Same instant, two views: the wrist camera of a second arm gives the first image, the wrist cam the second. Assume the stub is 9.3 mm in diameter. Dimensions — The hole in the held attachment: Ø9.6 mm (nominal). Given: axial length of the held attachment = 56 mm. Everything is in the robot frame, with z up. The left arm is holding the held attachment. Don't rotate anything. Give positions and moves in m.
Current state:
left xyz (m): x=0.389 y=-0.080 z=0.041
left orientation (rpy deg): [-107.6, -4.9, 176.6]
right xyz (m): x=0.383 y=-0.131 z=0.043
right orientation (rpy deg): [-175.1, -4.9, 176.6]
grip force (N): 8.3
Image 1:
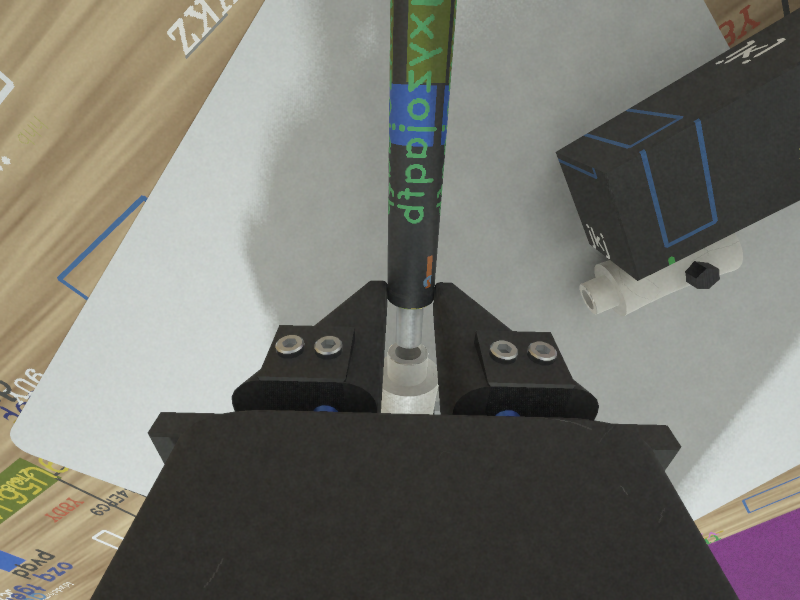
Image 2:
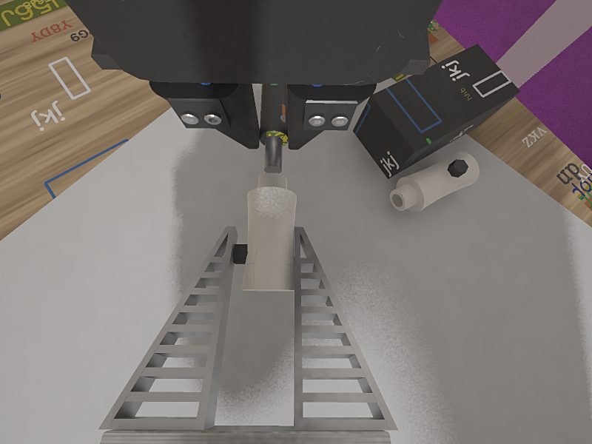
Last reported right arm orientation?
[-175.1, -4.9, 176.6]
